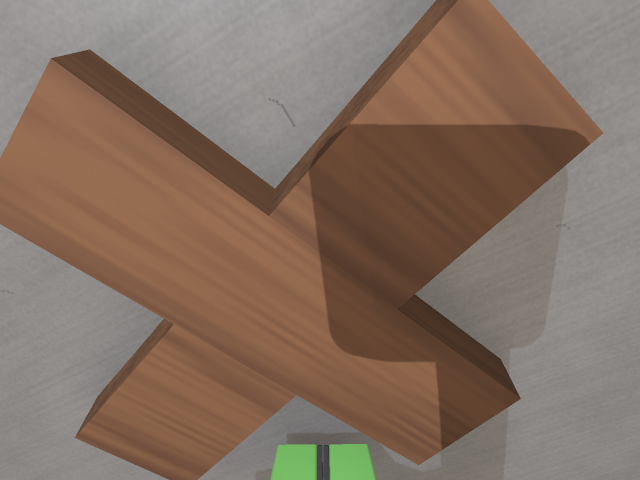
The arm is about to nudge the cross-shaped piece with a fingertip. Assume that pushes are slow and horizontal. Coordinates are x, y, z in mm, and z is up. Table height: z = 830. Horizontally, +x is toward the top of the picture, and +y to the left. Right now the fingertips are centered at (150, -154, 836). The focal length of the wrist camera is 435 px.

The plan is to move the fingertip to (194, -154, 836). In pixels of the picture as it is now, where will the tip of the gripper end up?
(323, 312)

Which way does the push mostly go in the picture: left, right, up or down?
up

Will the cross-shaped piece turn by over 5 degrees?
Yes.
